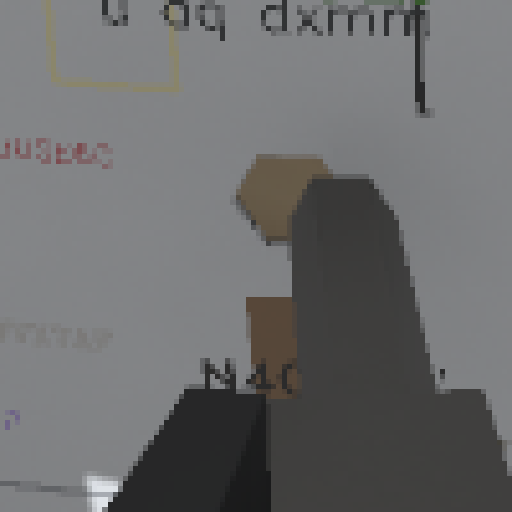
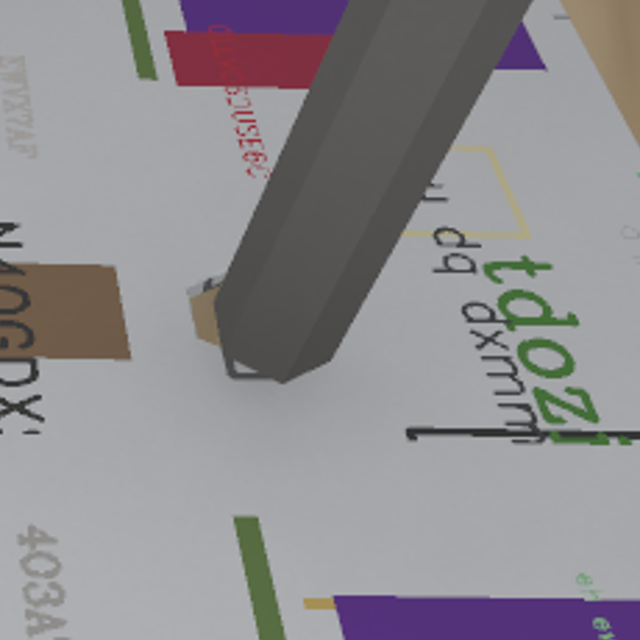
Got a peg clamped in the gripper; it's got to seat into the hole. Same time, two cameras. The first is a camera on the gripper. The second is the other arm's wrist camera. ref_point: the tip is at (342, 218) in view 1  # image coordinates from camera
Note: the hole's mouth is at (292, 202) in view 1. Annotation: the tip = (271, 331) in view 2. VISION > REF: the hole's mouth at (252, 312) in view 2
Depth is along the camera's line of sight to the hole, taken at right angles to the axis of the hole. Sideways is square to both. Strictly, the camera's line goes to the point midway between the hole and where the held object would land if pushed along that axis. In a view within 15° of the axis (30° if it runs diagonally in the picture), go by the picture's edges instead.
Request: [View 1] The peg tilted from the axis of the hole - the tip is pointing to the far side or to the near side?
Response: Far side
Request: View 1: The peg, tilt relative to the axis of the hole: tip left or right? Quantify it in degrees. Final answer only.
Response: Left, 7°
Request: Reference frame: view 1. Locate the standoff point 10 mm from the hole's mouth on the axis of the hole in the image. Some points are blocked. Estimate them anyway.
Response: (279, 249)
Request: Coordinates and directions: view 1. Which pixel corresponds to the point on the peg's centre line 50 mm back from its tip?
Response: (384, 486)
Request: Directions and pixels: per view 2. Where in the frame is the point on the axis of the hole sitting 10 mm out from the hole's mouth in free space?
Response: (275, 226)
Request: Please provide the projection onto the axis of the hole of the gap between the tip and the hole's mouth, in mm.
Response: 3.1 mm
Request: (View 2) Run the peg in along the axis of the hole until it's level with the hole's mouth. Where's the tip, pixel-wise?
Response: (264, 357)
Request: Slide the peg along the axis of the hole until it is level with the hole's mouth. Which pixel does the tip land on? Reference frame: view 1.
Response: (345, 204)
